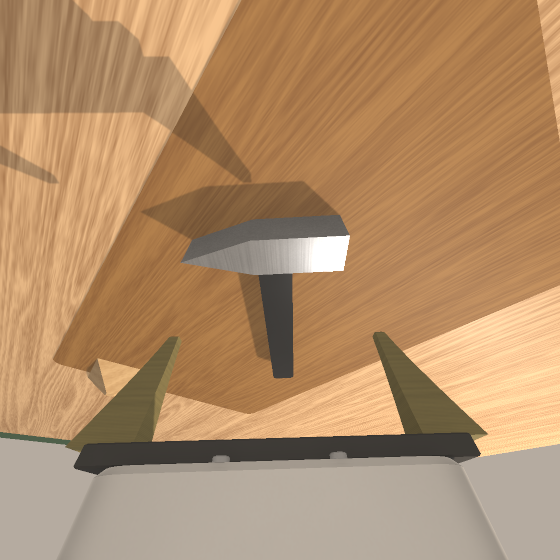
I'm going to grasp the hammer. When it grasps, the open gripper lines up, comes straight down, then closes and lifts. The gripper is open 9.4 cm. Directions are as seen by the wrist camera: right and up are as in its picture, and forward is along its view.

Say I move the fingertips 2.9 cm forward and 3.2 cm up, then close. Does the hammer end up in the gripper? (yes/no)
no

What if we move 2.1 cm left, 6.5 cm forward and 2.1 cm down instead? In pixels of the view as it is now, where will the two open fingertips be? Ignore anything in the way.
(191, 343) and (312, 340)

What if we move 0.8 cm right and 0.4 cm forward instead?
(200, 335) and (386, 331)
